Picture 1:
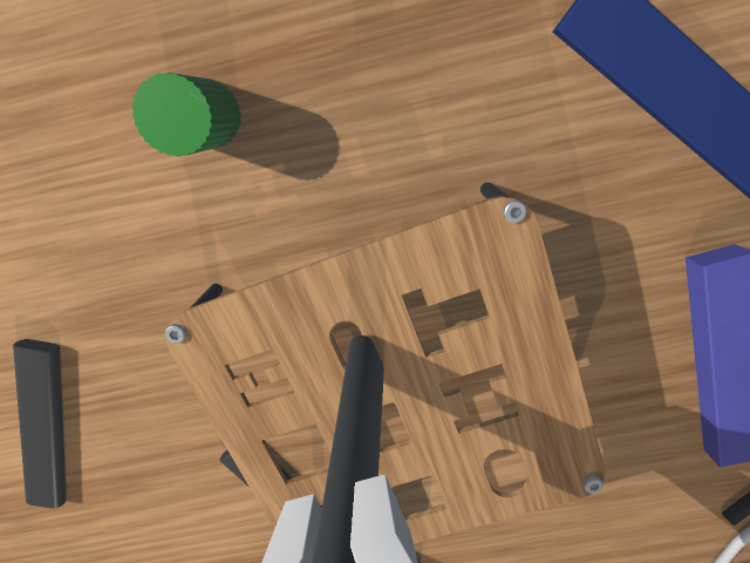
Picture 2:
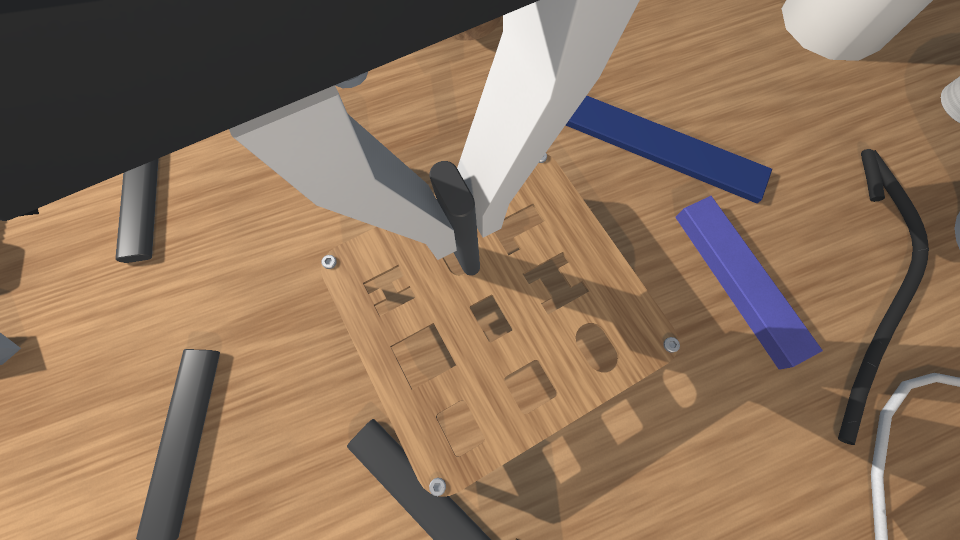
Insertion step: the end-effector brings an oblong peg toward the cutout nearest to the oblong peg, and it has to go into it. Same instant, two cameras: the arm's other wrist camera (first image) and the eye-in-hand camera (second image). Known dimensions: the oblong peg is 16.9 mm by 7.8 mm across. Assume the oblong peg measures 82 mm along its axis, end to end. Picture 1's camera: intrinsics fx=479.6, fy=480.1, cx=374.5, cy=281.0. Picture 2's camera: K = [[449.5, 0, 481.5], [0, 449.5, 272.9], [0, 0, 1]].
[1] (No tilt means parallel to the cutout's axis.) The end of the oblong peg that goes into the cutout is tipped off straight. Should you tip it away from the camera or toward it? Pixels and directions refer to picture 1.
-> away

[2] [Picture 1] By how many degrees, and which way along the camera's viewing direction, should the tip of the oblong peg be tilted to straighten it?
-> 7° away from the camera

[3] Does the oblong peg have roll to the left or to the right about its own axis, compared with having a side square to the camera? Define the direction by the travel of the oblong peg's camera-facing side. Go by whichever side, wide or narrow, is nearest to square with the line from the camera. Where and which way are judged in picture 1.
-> Left

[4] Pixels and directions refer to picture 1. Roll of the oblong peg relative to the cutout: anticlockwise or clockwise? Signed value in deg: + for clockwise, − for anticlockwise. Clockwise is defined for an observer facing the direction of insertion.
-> 1

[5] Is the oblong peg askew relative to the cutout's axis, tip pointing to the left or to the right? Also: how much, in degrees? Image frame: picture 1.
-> Right, 1°

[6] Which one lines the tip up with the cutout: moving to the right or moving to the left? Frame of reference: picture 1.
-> Left

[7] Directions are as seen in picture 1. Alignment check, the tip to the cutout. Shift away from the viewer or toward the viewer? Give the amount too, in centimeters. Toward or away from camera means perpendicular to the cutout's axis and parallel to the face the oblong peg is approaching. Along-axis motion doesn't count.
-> Toward, 0.18 cm

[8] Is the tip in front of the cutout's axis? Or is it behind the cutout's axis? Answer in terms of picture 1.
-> Behind
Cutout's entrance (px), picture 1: (351, 348)
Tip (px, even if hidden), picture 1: (367, 356)
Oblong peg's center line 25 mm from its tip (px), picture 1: (361, 411)
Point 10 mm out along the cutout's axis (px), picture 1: (349, 364)
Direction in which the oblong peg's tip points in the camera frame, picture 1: [0.05, -0.46, 0.89]
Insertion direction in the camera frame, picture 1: [0.02, -0.34, 0.94]
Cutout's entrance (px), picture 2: (454, 255)
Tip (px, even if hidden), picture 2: (466, 258)
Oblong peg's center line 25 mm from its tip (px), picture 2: (463, 243)
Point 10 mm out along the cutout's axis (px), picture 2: (453, 247)
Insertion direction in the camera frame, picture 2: [0.00, 0.32, 0.95]
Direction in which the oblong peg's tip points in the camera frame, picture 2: [0.01, 0.19, 0.98]
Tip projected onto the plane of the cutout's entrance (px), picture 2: (466, 259)
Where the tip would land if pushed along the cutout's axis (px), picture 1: (367, 354)

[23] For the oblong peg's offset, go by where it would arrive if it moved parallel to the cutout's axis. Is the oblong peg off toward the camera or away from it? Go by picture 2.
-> toward

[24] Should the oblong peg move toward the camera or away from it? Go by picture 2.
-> away
